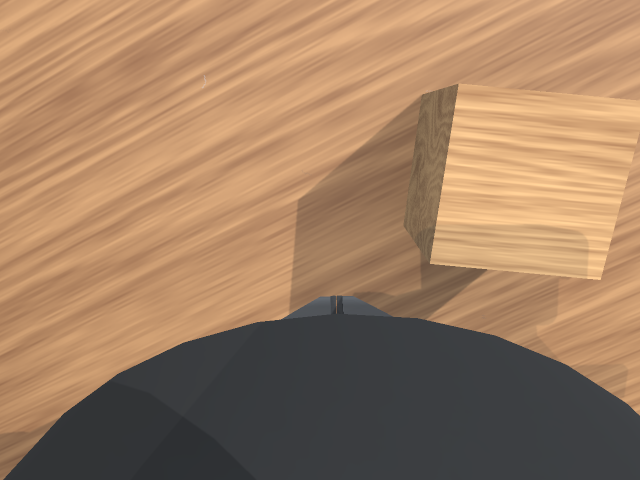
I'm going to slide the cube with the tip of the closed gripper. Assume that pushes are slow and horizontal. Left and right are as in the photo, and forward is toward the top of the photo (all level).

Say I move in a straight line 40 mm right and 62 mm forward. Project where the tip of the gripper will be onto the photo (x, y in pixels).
[495, 85]

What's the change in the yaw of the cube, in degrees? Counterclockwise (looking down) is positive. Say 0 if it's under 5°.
-21

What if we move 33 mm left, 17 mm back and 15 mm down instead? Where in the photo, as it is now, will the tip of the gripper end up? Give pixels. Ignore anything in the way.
[238, 336]

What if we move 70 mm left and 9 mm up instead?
[86, 320]

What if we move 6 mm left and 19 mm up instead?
[312, 338]
